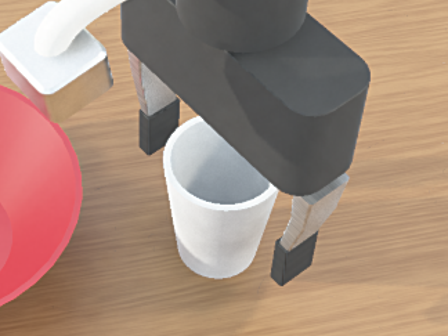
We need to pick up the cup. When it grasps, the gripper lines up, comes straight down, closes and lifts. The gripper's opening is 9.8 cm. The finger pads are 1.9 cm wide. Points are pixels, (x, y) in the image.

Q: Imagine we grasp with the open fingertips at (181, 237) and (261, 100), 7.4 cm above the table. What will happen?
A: It's held firmly, and lifts cleanly.
